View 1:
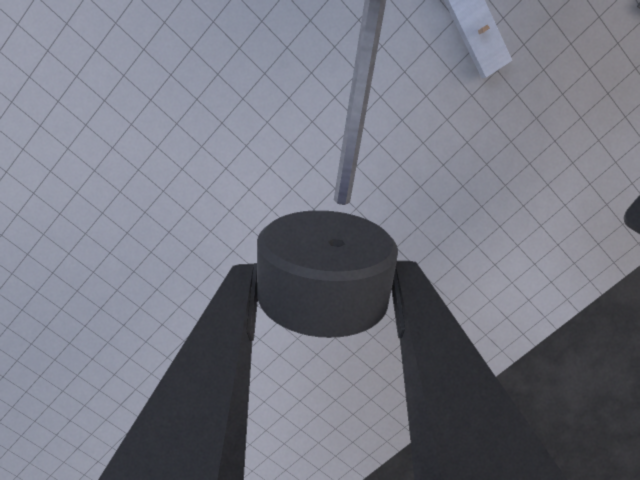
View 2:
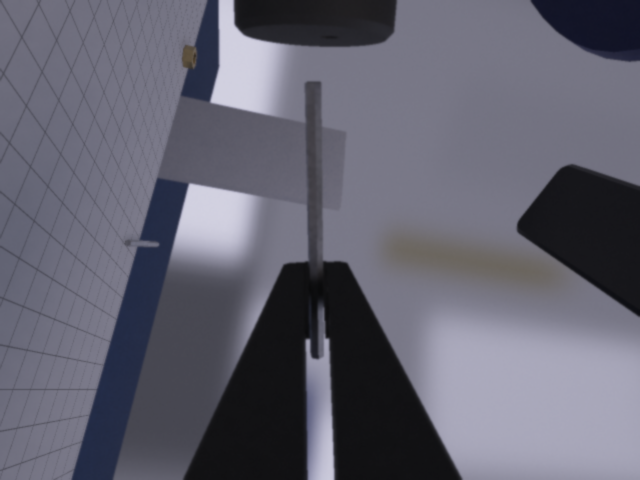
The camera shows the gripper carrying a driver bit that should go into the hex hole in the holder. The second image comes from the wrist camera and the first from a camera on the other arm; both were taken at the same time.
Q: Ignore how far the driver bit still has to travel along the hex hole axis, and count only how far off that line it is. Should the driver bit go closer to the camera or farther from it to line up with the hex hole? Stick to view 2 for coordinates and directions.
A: Farther
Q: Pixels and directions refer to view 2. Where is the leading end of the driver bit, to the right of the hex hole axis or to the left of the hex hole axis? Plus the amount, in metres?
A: left, 0.003 m
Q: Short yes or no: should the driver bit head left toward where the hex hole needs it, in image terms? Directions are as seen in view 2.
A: No
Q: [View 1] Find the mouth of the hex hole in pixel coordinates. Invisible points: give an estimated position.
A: x=336, y=242
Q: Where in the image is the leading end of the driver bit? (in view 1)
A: x=341, y=202
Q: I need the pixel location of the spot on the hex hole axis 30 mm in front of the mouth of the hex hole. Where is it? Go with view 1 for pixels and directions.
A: x=350, y=104
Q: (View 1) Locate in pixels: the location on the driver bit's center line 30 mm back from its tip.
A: x=366, y=55
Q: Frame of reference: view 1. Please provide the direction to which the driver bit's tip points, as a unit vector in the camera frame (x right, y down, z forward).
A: [-0.12, 0.86, 0.50]
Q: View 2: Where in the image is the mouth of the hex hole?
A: x=329, y=37
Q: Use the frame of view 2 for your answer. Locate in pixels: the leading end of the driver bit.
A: x=312, y=81
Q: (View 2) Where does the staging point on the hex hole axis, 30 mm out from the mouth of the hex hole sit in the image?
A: x=323, y=181
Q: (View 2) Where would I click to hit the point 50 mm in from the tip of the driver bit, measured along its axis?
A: x=316, y=299
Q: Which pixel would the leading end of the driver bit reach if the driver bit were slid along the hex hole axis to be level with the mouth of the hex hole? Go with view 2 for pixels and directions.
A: x=314, y=35
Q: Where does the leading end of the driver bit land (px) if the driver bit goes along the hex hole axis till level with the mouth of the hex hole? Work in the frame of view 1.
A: x=338, y=236
